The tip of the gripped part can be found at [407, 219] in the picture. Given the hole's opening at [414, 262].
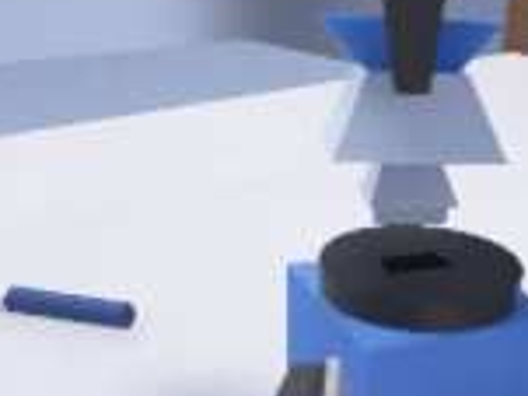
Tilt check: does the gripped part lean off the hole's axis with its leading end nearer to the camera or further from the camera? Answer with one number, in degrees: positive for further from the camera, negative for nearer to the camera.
-4

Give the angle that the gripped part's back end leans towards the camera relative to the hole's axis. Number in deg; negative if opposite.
-4

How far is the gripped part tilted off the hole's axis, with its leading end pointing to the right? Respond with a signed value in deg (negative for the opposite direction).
2

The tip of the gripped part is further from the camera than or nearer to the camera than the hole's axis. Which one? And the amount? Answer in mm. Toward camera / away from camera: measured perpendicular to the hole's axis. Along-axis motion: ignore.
Hard to tell from this view: probably between 8.0 mm nearer and 4.0 mm further. A closer look or another angle would help.

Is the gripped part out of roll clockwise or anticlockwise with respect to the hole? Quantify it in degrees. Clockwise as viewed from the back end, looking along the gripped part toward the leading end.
Clockwise, 17°

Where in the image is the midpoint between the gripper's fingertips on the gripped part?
[411, 77]

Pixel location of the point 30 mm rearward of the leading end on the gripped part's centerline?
[410, 113]

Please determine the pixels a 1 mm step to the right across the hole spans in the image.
3.4

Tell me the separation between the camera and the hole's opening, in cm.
26.3 cm

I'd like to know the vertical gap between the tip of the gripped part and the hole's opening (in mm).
12.8 mm

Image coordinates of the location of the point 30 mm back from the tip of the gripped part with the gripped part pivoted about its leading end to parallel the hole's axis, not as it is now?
[413, 114]

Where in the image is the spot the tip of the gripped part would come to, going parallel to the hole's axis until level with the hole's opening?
[404, 260]

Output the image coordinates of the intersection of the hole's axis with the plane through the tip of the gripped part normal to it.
[417, 221]
